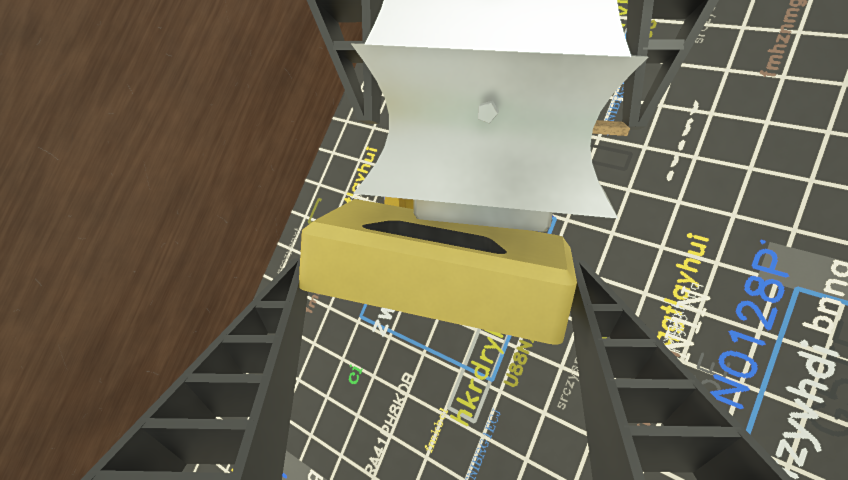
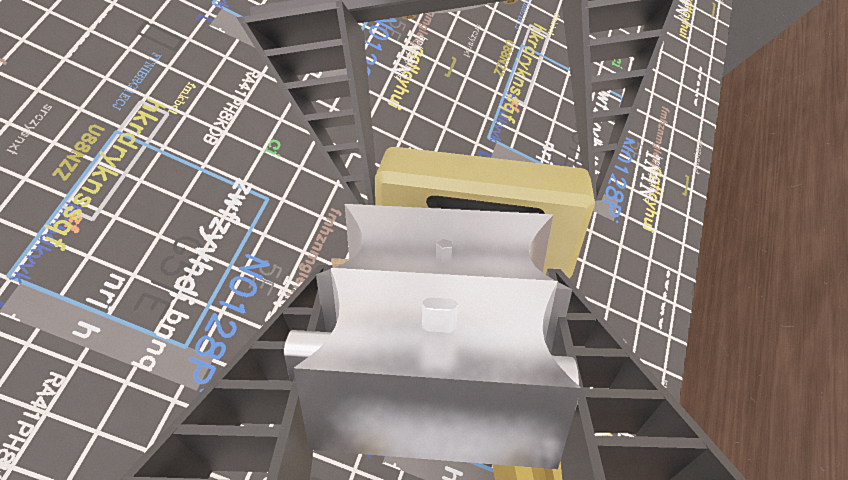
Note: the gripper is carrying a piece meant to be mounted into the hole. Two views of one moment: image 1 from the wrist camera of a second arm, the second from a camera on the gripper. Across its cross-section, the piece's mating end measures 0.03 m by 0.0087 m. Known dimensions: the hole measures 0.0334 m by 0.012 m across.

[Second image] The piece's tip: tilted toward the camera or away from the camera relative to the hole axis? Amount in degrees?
away, 6°
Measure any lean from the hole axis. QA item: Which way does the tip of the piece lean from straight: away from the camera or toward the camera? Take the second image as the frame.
The tip leans 6° away from the camera.
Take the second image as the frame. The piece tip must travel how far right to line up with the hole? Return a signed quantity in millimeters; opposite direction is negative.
9.7
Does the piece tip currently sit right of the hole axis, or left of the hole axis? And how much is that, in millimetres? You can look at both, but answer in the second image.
left, 9.7 mm
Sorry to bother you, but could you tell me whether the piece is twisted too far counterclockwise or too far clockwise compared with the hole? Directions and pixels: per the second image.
Counterclockwise
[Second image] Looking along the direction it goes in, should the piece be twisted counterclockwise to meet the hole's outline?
No.
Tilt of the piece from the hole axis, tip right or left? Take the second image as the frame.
left
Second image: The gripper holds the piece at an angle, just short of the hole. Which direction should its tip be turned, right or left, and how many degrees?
Right, 4 degrees
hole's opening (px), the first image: (436, 234)
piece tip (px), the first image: (481, 219)
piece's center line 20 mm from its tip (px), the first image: (489, 130)
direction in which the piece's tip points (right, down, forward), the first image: [-0.04, 0.93, 0.37]
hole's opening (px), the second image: (483, 218)
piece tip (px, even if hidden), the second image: (447, 226)
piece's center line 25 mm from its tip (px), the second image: (443, 283)
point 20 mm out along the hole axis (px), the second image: (478, 265)
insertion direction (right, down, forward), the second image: [0.15, -0.63, 0.76]
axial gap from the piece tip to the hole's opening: 5.3 mm
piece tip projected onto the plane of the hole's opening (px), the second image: (449, 215)
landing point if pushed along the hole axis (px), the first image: (477, 241)
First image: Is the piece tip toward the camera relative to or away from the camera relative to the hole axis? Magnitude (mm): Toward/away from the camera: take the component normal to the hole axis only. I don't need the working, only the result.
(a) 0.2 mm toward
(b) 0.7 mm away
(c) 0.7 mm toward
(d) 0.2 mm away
c
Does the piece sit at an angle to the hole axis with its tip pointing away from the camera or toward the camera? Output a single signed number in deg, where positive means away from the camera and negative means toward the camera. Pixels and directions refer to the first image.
5
